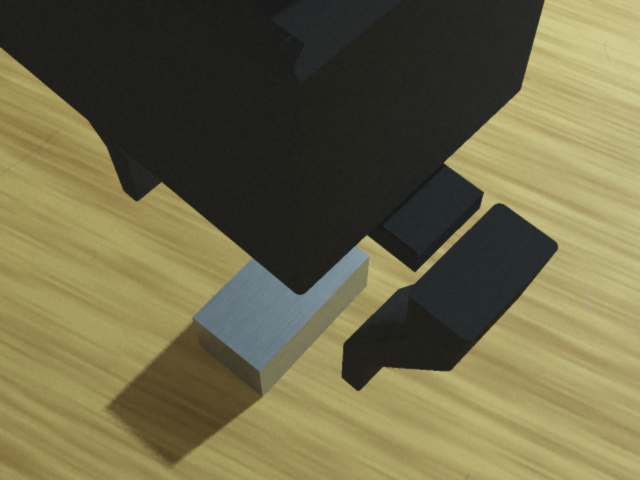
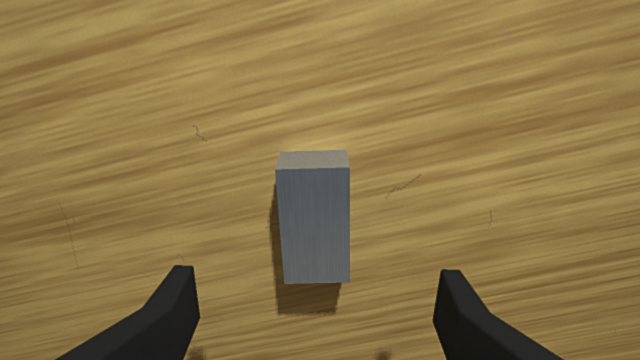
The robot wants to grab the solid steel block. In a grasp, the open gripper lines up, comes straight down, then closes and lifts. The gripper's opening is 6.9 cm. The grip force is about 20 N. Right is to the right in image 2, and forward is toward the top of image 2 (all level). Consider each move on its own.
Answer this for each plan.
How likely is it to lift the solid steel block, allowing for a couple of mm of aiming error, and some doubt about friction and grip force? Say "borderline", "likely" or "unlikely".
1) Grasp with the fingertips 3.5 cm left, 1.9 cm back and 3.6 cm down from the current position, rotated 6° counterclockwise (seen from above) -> unlikely
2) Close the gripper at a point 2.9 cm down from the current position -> likely
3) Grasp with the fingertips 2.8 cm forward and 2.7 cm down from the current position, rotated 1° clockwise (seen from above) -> borderline
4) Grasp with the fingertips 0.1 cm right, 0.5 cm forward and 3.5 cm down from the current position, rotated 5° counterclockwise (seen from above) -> likely
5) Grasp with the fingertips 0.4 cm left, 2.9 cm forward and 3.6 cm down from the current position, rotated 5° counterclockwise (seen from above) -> likely
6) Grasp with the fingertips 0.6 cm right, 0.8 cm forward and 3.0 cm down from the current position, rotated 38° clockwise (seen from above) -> likely
